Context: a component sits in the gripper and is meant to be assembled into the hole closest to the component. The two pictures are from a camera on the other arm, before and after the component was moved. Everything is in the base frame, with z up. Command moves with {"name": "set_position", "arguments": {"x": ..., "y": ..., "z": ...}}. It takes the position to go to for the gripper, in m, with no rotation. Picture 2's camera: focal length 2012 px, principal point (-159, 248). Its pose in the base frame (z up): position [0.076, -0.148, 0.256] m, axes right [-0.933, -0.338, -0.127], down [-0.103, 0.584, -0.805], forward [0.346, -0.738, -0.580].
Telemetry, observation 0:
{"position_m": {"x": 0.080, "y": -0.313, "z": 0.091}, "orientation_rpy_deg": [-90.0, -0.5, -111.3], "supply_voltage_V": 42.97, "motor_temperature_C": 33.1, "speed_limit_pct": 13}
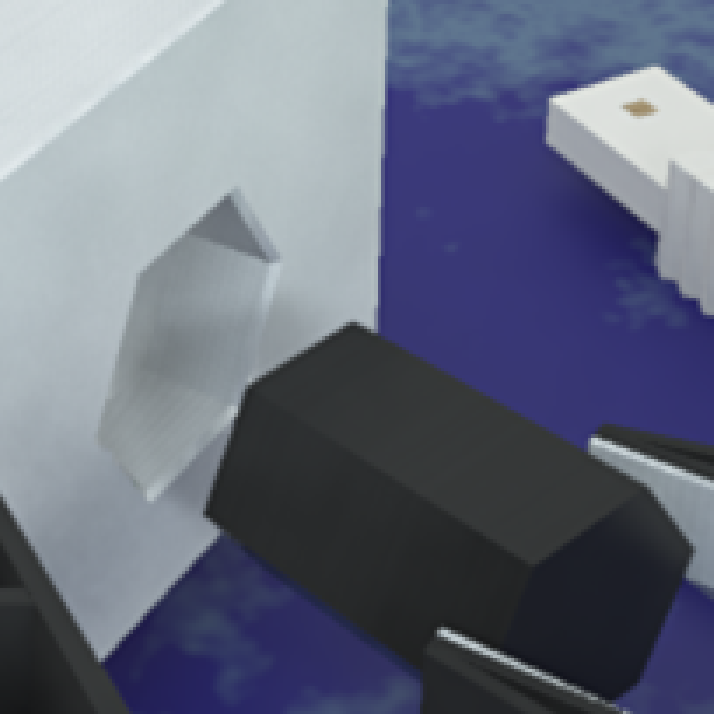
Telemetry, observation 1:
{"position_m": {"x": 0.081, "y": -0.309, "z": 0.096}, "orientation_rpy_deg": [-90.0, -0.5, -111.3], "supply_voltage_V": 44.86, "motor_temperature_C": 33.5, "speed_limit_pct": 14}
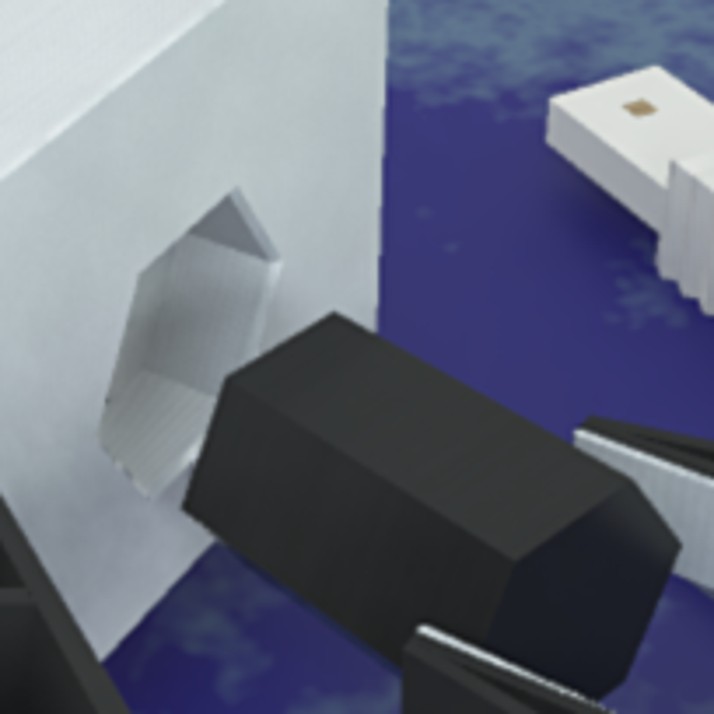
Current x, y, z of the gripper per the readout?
{"x": 0.081, "y": -0.309, "z": 0.096}
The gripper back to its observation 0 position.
{"name": "set_position", "arguments": {"x": 0.080, "y": -0.313, "z": 0.091}}
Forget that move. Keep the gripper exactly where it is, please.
{"name": "set_position", "arguments": {"x": 0.081, "y": -0.309, "z": 0.096}}
